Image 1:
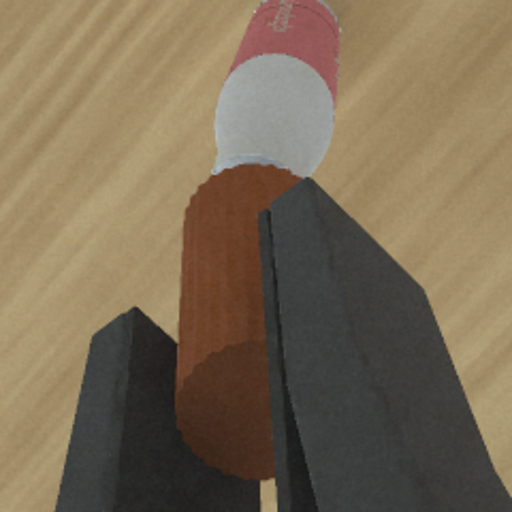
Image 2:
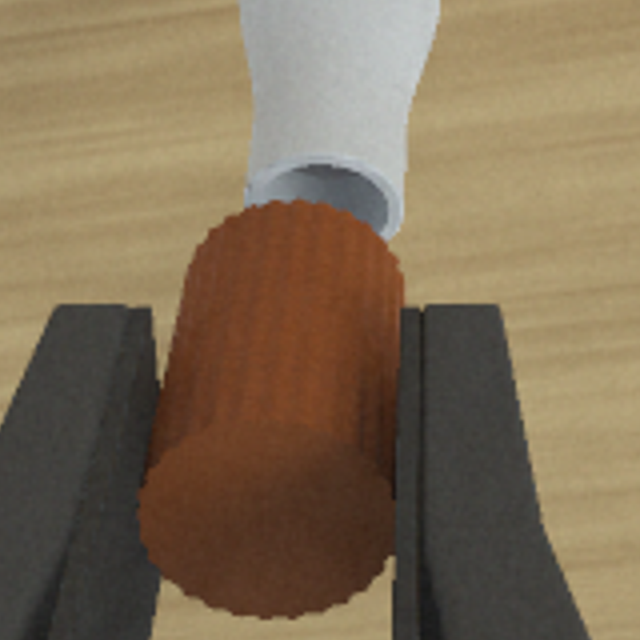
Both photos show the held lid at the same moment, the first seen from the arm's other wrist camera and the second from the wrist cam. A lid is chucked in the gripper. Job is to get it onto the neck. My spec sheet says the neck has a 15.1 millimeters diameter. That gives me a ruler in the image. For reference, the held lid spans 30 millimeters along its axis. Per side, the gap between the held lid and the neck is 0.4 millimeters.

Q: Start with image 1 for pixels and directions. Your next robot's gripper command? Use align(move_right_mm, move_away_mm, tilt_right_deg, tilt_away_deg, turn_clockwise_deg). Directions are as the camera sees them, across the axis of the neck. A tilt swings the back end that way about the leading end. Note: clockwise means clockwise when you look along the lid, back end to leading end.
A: align(-0.7, 1.9, -11, -9, 0)
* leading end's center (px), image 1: (254, 224)
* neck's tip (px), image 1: (254, 202)
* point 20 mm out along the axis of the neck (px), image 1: (236, 276)
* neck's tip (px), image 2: (323, 210)
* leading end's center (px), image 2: (295, 292)
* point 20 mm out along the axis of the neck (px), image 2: (310, 382)
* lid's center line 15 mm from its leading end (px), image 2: (283, 397)
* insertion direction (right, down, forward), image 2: [0.01, -0.68, 0.74]
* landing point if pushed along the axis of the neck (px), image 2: (302, 214)
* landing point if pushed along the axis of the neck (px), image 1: (261, 192)
